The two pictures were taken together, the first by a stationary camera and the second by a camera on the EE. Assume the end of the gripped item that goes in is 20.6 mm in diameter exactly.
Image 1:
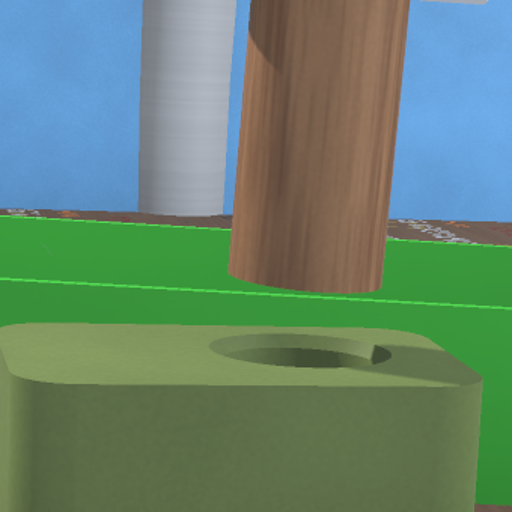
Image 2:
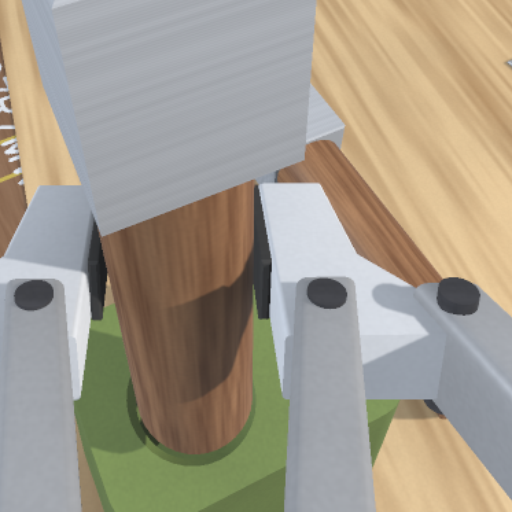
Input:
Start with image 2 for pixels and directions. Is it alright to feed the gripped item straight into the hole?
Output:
No. Swing the gripped item's back end 2° right, pivoting on its tip. Move the gripped item 0.6 mm left and 3.2 mm to the far side. Then slide it straight in.
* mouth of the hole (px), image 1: (300, 350)
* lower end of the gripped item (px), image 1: (305, 278)
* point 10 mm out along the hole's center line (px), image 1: (304, 276)
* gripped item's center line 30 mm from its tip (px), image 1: (325, 53)
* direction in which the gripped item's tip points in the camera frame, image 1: [-0.11, 0.97, 0.21]
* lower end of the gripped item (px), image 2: (194, 391)
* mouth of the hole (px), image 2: (191, 395)
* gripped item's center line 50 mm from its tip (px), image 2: (177, 232)
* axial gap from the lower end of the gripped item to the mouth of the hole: 9.2 mm
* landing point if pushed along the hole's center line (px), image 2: (194, 413)
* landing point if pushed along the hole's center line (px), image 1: (301, 345)
